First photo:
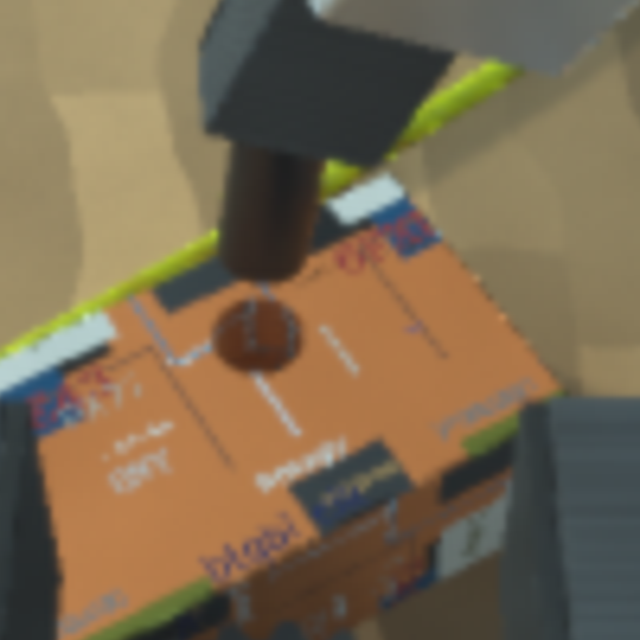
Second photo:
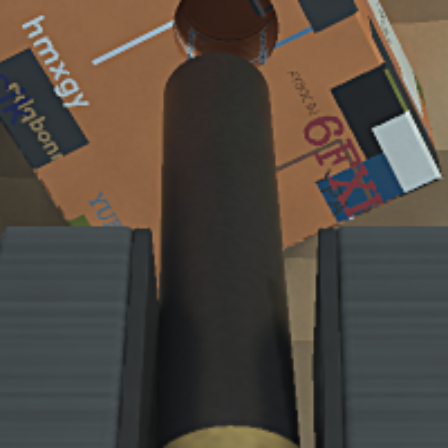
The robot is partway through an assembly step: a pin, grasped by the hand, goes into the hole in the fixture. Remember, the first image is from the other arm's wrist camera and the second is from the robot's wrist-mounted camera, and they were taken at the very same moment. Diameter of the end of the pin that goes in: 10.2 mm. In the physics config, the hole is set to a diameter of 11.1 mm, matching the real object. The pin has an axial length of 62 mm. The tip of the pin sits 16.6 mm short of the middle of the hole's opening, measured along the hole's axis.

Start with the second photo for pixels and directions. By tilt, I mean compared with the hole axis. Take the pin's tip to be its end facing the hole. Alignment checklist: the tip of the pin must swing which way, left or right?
right
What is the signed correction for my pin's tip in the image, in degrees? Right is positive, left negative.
3.4°
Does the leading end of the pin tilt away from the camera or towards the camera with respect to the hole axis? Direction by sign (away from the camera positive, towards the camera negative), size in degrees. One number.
-8.4
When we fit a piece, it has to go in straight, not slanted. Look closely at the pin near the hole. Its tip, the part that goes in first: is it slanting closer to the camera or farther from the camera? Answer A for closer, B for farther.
A
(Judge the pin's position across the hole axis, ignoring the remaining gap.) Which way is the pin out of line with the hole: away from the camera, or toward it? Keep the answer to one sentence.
It is out of line away from the camera.
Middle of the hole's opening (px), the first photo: (258, 336)
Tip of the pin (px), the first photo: (261, 249)
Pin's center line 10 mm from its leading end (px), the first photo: (272, 186)
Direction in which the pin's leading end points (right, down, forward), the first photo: [-0.14, 0.55, 0.83]
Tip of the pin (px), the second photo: (216, 99)
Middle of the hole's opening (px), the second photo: (225, 28)
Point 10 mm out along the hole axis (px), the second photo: (223, 63)
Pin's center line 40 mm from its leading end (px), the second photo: (226, 382)
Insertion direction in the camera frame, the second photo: [0.00, -0.51, 0.86]
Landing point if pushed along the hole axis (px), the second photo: (221, 38)
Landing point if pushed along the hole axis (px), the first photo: (267, 338)
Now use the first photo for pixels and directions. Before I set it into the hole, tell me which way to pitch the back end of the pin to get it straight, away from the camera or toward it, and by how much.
Toward the camera by 2.6°
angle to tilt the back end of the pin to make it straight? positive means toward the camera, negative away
+2.6°
